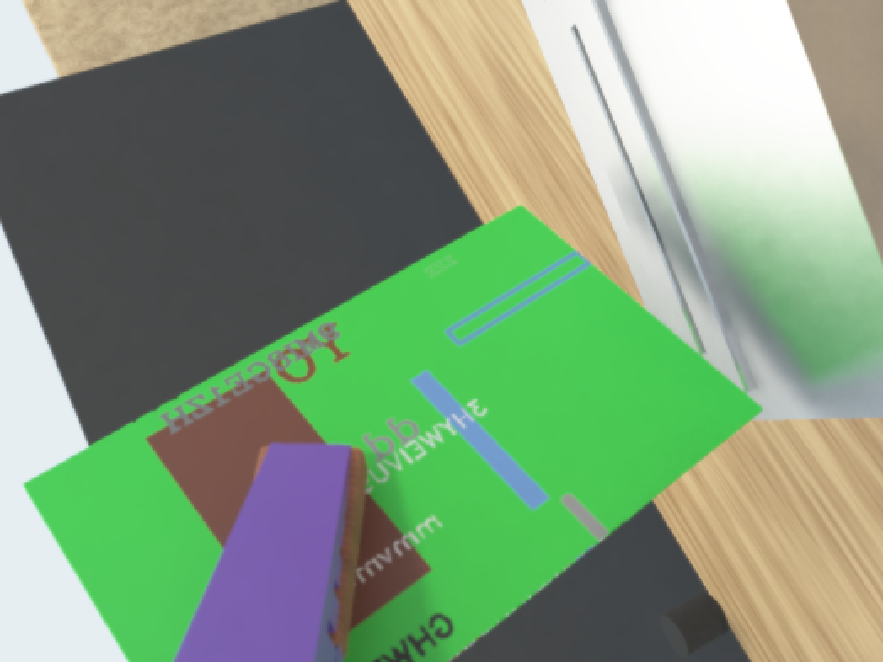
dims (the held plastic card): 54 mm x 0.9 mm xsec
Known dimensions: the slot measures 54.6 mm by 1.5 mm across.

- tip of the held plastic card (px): (632, 299)
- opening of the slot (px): (639, 194)
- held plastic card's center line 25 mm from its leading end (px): (511, 379)
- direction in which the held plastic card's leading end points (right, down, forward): [0.76, -0.52, 0.39]
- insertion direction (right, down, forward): [0.87, -0.40, 0.30]
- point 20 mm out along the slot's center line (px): (530, 237)
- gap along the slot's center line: 7.6 mm
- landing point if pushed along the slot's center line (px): (671, 281)
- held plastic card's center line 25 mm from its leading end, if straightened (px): (493, 359)
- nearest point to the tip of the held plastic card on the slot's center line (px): (599, 210)
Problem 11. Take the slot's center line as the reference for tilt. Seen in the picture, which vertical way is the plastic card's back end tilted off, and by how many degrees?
Down, 8°
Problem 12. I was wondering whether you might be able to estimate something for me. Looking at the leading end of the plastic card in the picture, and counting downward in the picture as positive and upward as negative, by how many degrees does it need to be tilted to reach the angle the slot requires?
+8°
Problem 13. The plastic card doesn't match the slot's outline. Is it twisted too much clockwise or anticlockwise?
anticlockwise
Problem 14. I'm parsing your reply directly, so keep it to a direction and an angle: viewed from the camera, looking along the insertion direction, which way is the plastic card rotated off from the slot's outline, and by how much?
counterclockwise 36°
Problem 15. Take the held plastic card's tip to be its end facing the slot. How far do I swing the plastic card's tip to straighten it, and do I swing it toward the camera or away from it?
7°, toward the camera
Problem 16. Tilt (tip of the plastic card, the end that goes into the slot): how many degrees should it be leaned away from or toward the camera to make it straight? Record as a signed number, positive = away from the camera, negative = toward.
-7°
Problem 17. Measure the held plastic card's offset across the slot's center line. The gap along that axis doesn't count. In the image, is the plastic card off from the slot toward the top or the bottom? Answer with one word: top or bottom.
bottom
